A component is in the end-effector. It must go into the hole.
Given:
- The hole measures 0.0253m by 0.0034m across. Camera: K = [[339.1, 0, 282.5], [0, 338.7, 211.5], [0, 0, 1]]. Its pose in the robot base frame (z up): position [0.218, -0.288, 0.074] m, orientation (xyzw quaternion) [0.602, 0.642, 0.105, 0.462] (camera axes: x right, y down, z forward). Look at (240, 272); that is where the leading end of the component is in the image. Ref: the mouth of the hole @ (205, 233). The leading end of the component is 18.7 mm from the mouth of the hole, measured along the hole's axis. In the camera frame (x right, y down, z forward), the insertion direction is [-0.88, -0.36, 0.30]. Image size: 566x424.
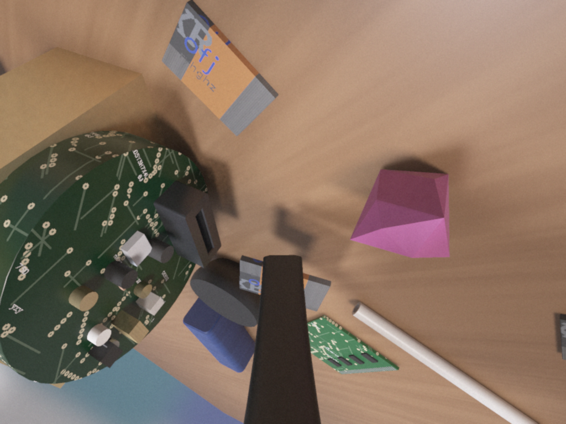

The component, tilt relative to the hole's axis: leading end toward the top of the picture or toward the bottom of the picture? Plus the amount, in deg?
Down, 9.0°

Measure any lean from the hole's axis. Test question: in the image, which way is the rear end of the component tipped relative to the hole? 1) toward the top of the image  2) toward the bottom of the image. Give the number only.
1

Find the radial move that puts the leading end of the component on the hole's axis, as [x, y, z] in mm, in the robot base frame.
[-5.7, 1.0, -5.7]

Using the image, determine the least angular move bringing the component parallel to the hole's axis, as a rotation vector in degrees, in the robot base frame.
[13, -2, 7]

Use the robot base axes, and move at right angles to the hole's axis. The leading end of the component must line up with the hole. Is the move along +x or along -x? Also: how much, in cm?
-x, 0.57 cm

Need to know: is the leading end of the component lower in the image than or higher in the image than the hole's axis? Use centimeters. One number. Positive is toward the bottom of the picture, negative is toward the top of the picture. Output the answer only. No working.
0.76

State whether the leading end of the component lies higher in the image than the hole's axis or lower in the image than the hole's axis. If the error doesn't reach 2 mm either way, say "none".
Lower

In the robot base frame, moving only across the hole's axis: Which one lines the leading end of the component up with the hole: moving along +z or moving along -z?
-z

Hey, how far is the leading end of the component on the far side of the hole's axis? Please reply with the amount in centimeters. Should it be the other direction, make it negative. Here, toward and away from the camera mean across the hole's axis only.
0.30

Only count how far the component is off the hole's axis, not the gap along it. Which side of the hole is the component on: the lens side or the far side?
the far side

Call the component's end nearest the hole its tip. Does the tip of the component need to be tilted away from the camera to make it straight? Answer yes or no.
yes

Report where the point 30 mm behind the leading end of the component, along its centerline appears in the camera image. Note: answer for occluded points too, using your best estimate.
(318, 295)

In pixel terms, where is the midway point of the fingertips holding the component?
(282, 281)

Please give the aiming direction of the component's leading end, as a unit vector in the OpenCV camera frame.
[-0.96, -0.27, 0.07]

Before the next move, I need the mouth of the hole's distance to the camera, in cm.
13.4 cm

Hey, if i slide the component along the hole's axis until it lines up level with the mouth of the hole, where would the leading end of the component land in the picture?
(199, 252)

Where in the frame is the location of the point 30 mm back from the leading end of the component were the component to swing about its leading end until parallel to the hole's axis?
(313, 308)
